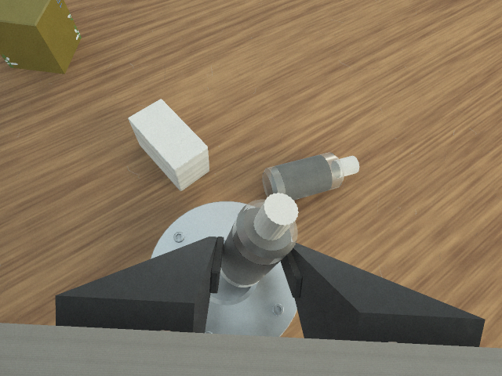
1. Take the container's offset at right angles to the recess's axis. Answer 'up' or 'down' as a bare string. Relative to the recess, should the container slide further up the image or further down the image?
down
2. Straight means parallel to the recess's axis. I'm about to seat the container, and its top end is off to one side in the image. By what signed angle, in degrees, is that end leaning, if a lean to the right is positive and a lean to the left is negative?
9°
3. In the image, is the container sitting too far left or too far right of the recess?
Right
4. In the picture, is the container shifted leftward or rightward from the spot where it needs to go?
It's shifted rightward.
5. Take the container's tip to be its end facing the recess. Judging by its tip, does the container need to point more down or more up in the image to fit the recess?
up
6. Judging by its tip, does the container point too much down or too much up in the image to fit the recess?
down
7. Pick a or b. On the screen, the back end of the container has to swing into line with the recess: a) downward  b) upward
a
